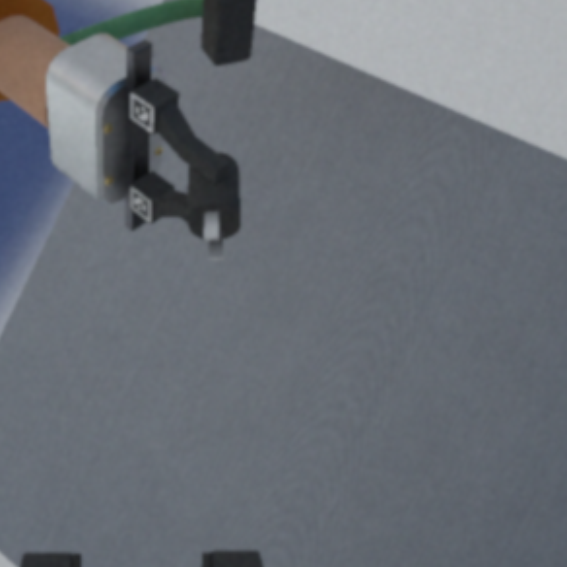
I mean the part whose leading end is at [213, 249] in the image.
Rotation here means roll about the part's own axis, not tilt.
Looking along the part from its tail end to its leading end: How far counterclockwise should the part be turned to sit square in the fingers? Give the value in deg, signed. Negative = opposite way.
+13
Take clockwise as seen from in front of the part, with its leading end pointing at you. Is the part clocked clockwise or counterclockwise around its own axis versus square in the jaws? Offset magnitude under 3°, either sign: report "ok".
Counterclockwise
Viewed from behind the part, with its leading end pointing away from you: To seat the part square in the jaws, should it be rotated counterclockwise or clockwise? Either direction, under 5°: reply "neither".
Counterclockwise
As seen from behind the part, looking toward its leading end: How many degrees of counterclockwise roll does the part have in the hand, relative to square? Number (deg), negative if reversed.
-13
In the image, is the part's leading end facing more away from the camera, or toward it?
Toward
